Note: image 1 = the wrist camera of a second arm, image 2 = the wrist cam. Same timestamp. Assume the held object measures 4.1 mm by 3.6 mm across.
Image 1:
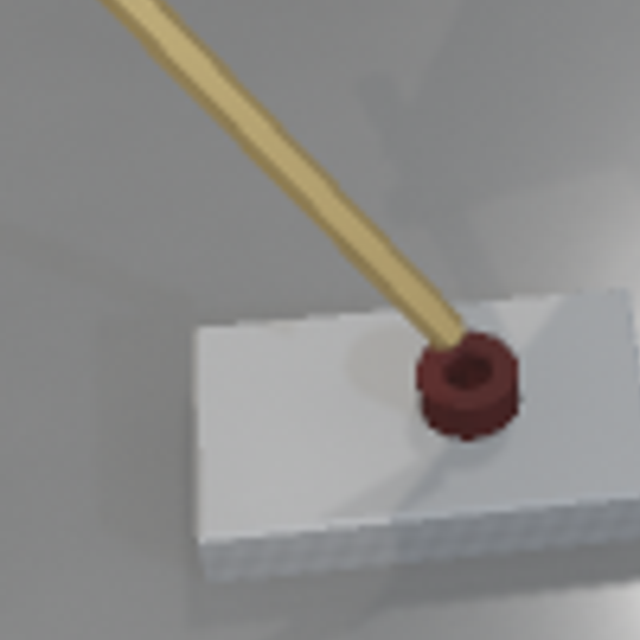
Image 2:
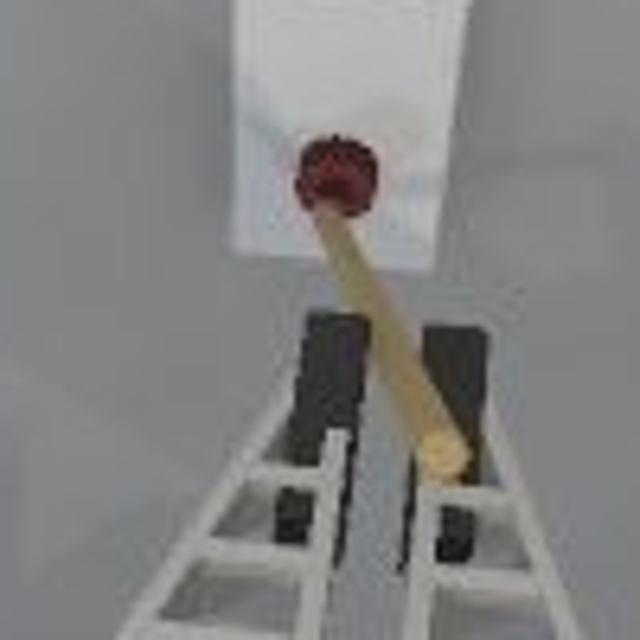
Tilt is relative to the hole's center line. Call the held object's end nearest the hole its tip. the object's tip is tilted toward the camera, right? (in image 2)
no
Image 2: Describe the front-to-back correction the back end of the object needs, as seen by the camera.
Leaning away from the camera
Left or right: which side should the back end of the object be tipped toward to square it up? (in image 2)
Left
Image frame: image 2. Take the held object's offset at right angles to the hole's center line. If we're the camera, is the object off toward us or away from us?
toward us
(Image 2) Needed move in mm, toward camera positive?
-1 mm
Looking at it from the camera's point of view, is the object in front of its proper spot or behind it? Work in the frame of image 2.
front
